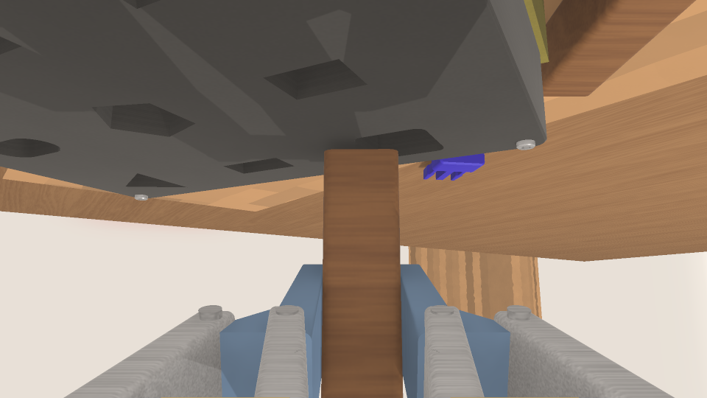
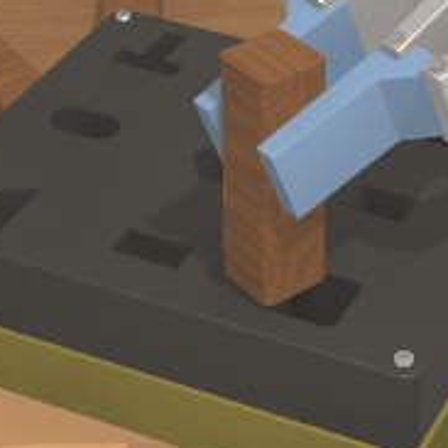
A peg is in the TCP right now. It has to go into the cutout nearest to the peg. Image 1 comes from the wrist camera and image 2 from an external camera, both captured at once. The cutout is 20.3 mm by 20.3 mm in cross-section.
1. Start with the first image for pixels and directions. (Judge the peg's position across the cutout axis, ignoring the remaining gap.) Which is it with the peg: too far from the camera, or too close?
Too far from the camera, 4.3 mm.
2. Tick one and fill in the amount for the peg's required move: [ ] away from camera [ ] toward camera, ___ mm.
Toward camera, 4.3 mm
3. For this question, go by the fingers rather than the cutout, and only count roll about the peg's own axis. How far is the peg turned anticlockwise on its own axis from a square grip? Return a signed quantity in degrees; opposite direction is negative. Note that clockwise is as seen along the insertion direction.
+1
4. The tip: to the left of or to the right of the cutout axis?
Left
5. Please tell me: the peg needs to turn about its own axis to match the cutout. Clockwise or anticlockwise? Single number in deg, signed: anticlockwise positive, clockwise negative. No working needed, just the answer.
+26
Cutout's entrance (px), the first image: (400, 144)
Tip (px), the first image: (361, 159)
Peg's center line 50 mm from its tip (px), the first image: (361, 341)
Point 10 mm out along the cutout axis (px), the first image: (400, 179)
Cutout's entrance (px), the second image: (314, 296)
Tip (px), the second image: (274, 274)
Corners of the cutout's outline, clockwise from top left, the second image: (296, 264), (365, 284), (333, 329), (262, 308)
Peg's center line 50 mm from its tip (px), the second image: (272, 115)
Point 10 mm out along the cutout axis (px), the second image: (314, 265)
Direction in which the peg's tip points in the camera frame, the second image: [-0.02, 0.88, 0.47]
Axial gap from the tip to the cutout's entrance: 3.0 mm
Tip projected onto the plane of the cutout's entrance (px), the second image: (274, 283)
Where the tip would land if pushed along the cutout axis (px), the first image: (361, 149)
